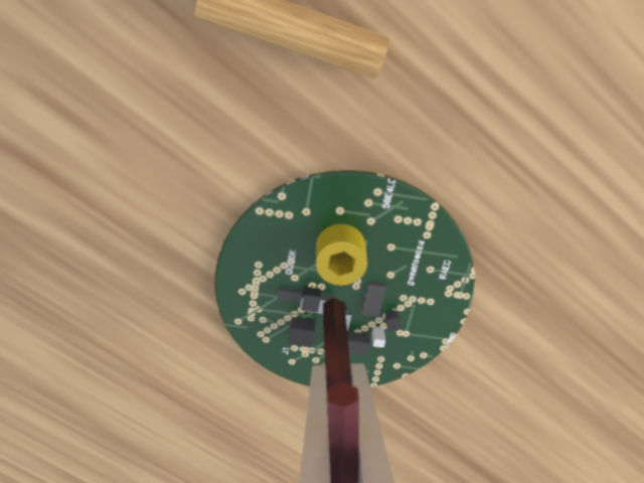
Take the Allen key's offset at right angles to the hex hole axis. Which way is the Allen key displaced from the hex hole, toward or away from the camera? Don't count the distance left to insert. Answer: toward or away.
away
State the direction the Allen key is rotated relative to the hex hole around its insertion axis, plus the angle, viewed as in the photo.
counterclockwise, 11°
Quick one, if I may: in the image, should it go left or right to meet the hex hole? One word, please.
right
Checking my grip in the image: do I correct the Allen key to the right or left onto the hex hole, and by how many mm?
Right, 2 mm
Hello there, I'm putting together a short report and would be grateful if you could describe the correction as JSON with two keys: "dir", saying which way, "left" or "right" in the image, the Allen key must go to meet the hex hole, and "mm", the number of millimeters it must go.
{"dir": "right", "mm": 2}
